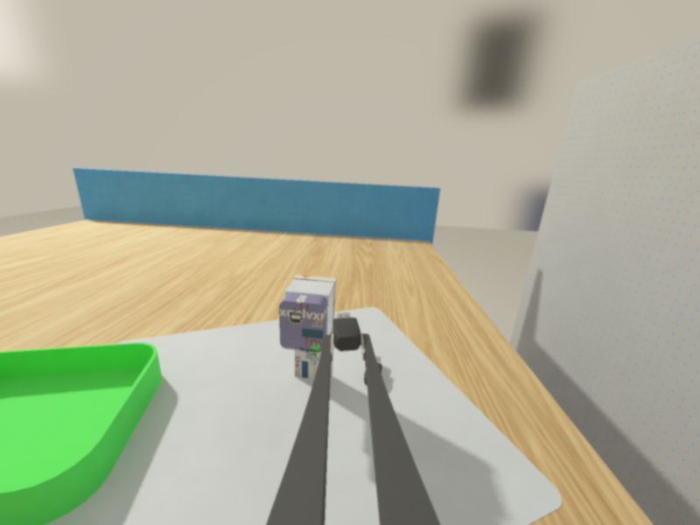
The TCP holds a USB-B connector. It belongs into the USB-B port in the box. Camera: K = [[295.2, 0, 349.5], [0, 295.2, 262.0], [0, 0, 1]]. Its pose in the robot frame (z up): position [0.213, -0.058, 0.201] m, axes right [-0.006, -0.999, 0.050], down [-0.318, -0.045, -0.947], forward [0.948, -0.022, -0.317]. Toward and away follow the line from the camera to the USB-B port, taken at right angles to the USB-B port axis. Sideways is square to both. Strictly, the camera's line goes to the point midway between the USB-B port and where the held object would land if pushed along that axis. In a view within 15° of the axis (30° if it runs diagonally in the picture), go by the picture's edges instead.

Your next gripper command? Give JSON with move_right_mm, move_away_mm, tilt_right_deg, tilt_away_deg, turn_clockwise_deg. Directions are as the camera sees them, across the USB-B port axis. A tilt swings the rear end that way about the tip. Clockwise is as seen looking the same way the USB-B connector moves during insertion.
{"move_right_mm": -28.6, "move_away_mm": 24.3, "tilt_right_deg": -8, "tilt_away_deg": 11, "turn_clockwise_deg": 5}

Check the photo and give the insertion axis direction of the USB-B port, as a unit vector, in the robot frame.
[0.99, -0.12, 0.00]

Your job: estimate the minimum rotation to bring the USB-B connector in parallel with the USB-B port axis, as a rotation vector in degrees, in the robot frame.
[-1, -8, -11]

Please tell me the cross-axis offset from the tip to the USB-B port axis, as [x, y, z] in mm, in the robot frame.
[4.1, 34.9, -13.1]
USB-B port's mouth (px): (295, 317)
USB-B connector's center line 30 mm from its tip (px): (347, 339)
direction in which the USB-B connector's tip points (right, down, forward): [-0.10, -0.19, 0.98]
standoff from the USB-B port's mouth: 17.4 mm
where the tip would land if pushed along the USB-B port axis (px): (346, 305)
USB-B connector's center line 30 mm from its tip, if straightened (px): (335, 346)
